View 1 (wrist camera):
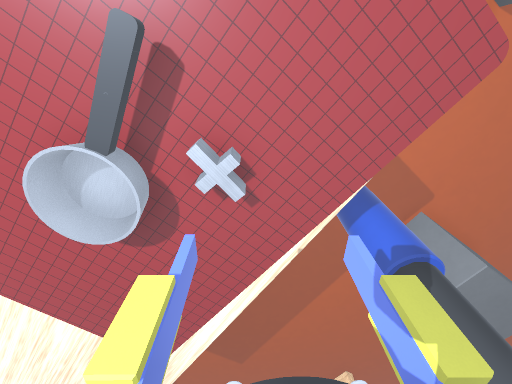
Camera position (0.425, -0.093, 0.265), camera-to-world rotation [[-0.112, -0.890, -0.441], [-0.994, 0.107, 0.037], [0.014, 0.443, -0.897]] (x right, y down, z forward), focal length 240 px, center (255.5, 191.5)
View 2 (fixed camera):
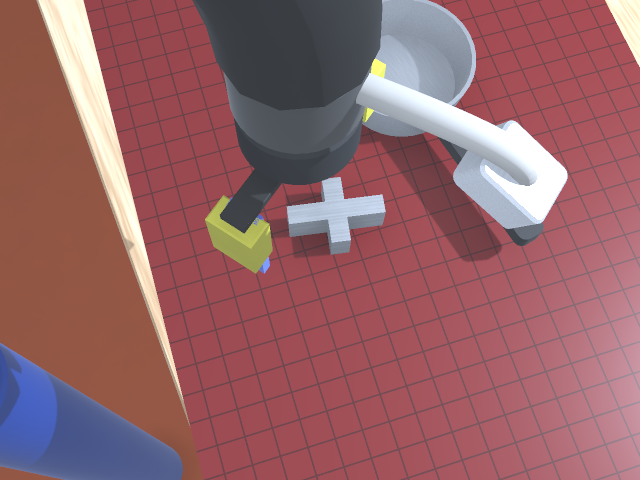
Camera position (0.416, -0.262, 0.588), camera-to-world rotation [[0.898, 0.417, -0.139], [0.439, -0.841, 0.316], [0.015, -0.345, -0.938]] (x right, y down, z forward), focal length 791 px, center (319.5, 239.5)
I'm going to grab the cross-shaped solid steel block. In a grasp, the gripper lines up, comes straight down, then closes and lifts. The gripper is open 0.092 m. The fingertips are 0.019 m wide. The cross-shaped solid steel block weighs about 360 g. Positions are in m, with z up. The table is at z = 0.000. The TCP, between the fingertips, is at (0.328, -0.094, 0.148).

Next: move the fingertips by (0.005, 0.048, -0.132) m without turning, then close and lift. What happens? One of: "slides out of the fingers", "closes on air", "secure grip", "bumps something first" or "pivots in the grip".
secure grip
